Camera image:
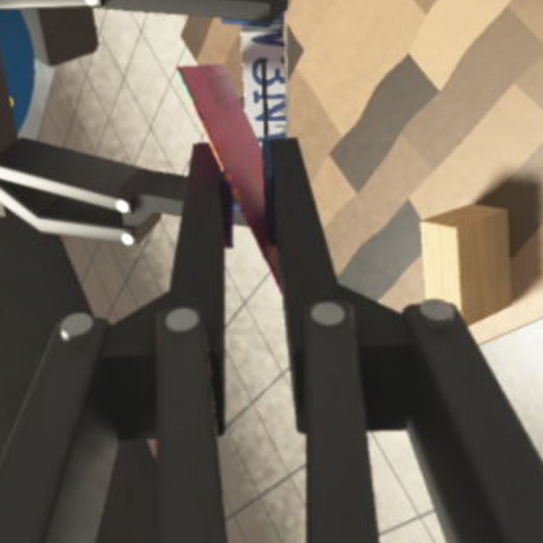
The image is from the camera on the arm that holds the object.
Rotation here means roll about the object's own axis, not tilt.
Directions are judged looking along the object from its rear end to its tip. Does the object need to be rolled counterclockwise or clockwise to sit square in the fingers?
clockwise
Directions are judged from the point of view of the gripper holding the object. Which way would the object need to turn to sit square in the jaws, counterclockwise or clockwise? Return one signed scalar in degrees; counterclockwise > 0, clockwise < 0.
-22
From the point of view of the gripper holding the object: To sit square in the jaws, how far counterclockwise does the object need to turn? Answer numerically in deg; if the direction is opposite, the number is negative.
-22
